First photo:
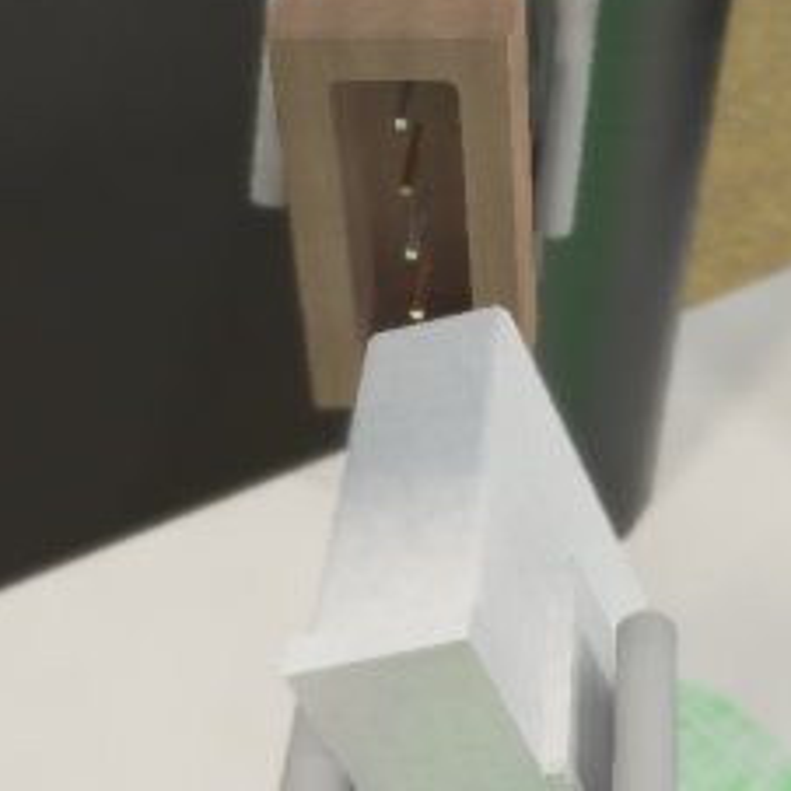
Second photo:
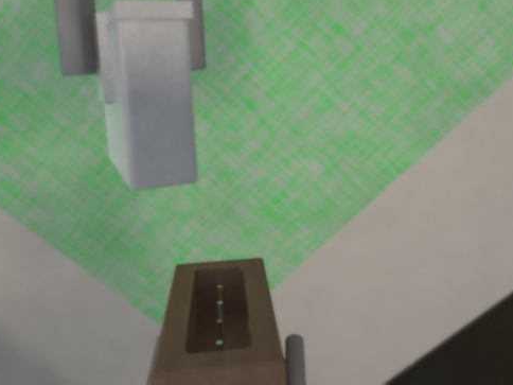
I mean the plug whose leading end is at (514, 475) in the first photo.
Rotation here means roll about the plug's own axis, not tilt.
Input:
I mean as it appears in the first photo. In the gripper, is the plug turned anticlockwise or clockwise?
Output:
anticlockwise
